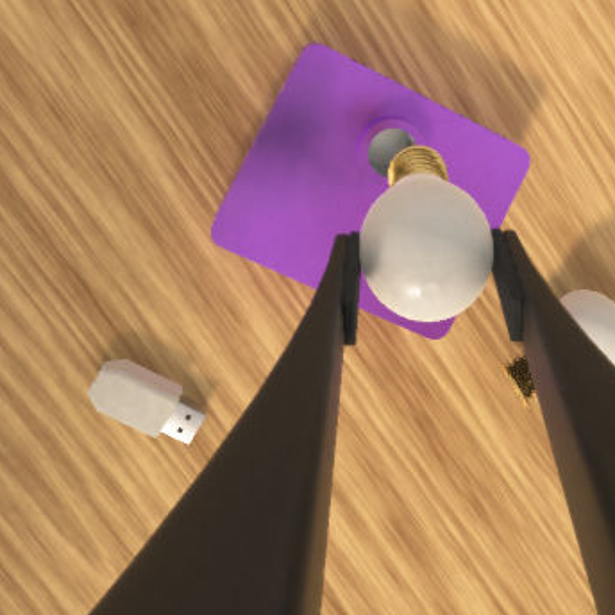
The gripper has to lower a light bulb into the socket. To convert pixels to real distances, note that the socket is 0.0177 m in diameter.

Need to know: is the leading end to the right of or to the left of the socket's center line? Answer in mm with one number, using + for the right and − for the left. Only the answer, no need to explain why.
0.5
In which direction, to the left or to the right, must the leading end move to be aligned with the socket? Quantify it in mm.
Left, 0.5 mm
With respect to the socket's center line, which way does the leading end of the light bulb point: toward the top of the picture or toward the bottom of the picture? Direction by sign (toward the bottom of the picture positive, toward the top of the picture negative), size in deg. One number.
-13
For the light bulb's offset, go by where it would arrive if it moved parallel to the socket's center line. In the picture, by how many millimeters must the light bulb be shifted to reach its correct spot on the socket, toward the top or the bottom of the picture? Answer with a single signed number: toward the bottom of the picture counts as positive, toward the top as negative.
+4.0 mm
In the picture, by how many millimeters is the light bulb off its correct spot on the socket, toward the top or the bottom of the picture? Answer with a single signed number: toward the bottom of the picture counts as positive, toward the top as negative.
-4.0 mm
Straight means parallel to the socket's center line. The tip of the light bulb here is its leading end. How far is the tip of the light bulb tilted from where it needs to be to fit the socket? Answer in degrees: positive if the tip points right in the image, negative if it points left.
+9°
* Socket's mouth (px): [392, 153]
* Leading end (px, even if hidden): [417, 170]
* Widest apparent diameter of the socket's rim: 50 px
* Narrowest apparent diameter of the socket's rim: 48 px
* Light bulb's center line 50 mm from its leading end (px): [430, 287]
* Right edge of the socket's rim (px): [417, 152]
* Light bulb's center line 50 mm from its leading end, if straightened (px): [470, 235]
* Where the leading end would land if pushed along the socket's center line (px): [394, 141]
